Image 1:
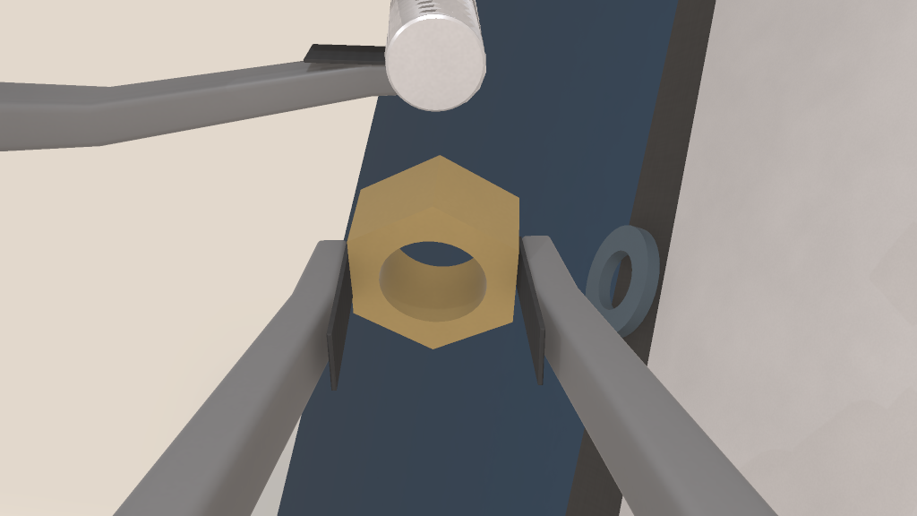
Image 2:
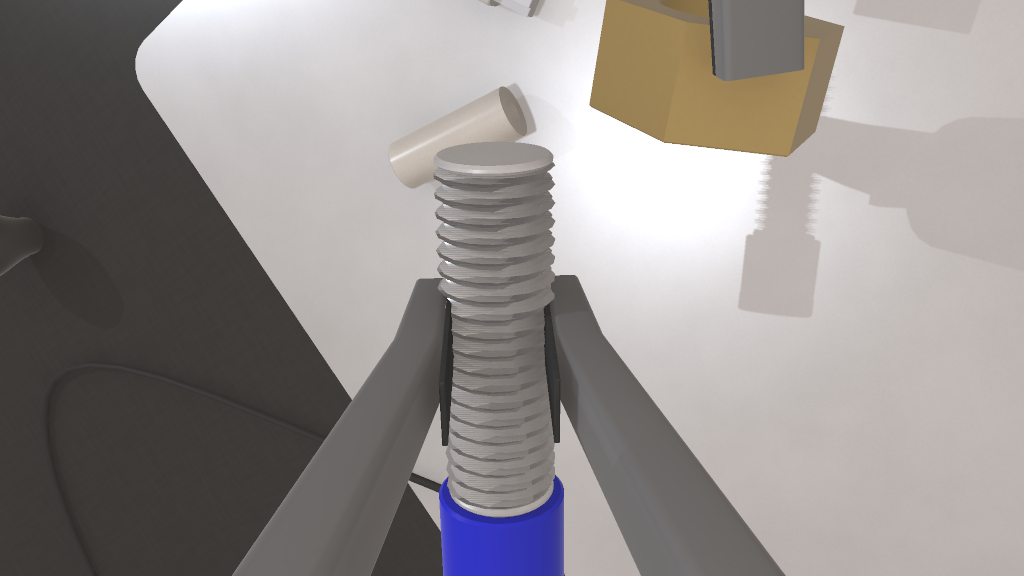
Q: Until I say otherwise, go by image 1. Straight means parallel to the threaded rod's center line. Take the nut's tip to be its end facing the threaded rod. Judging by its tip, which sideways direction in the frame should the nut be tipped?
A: Left

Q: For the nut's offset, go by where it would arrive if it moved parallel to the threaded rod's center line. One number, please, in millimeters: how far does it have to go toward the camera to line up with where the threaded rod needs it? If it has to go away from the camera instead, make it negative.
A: +33.7 mm

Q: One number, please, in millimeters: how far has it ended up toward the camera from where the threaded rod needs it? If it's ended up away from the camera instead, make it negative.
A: -33.7 mm

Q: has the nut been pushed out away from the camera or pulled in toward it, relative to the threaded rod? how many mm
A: pushed out away from the camera, 33.7 mm

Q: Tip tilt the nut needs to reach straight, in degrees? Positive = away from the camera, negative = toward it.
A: +8°
